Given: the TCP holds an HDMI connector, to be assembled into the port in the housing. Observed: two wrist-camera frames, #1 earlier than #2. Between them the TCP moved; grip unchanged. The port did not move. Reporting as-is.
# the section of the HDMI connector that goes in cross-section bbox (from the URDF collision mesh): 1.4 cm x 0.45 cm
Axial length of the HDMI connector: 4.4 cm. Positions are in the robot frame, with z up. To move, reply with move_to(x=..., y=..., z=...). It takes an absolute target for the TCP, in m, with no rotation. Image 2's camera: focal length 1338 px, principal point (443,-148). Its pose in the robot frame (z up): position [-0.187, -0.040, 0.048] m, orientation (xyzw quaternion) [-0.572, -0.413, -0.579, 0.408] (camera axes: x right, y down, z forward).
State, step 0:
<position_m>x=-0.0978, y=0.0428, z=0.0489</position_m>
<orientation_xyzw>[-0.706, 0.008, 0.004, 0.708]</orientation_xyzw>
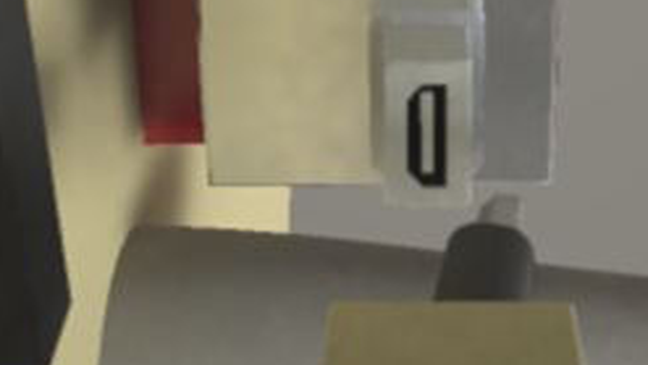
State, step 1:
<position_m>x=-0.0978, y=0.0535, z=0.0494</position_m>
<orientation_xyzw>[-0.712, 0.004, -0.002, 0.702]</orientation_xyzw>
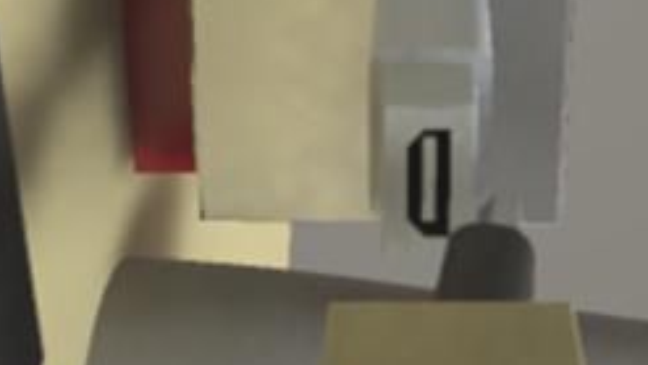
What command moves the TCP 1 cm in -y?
move_to(x=-0.0978, y=0.0435, z=0.0494)
